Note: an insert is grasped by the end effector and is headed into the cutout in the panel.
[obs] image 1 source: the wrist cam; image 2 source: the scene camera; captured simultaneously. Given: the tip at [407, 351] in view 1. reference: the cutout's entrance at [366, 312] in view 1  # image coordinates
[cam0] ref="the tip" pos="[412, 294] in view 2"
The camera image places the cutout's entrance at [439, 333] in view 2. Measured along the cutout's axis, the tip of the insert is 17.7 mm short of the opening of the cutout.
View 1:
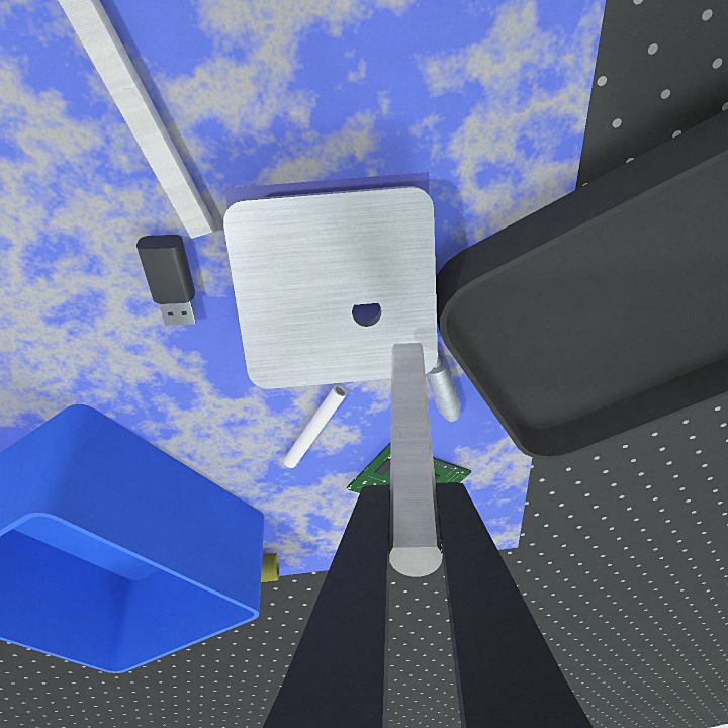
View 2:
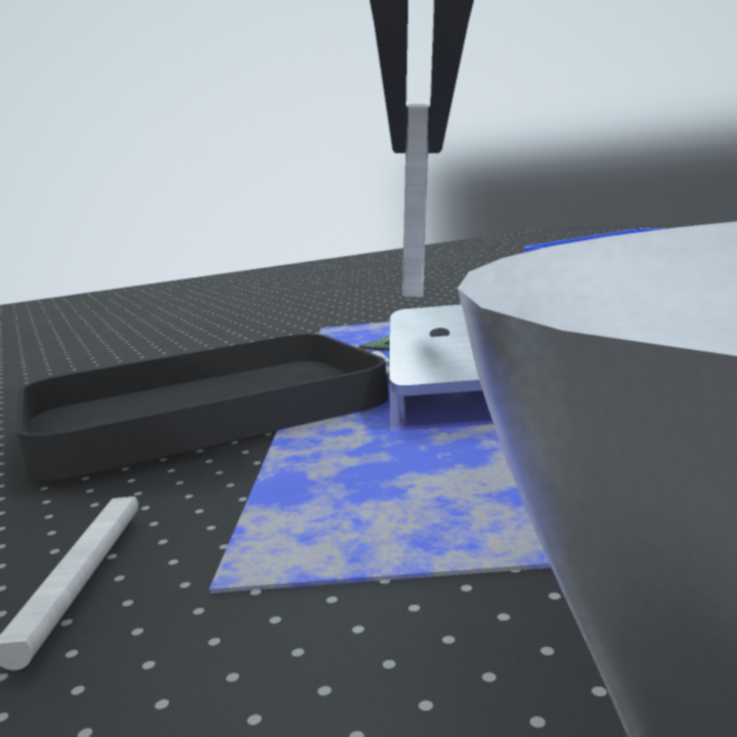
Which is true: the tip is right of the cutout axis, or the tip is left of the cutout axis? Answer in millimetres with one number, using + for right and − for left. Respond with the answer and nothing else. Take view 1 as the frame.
9.3
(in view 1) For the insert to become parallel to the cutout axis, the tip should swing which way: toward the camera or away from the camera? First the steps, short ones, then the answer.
Tip at [407, 351]
50 mm back along its center line: [411, 447]
If it were straight, that would be at [433, 427]
The difference has a component of 14.2 px away from the camera
At about 3.72 px/mm, that's 14.2 / 3.72 = 3.8 mm
Its tail end leans asin(3.8 / 50) = 4° that way, so its tip points toward the camera
So: Away
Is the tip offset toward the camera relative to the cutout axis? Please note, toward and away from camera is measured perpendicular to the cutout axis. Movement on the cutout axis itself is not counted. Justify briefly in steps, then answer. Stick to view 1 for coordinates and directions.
View 1: tip at [407, 351], cutout at [366, 312]
View 2: tip at [412, 294], cutout at [439, 333]
Let g be the gap along the axis, d the offset away from view 1's camera, and s the offset to the right in view 1
s ≈ 9.3 mm
In view 1 it looks 14.2 mm out along the axis: 0.3 g + 0.95 d - 0.08 s = 14.2
In view 2 it looks 19.2 mm out along the axis: 0.84 g + 0.53 d - 0.11 s = 19.2
Solving: g = 17.7 mm, d = 10.2 mm
So: No
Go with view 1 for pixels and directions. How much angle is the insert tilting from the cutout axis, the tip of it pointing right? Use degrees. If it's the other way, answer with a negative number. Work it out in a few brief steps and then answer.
Tip at [407, 351]
50 mm back along its center line: [411, 447]
If it were straight, that would be at [433, 427]
The difference has a component of 26.6 px left
At about 4.28 px/mm, that's 26.6 / 4.28 = 6.2 mm
Its tail end leans asin(6.2 / 50) = 7° that way, so its tip points right
So: 7
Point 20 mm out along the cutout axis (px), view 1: [370, 331]
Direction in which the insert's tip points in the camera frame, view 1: [0.05, -0.47, 0.88]
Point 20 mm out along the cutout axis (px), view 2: [436, 296]
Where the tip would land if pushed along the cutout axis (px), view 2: [415, 326]
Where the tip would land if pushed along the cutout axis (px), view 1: [401, 332]
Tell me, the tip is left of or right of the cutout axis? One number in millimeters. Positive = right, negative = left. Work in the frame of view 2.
-11.1
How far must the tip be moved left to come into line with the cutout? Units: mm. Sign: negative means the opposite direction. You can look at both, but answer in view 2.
-11.1
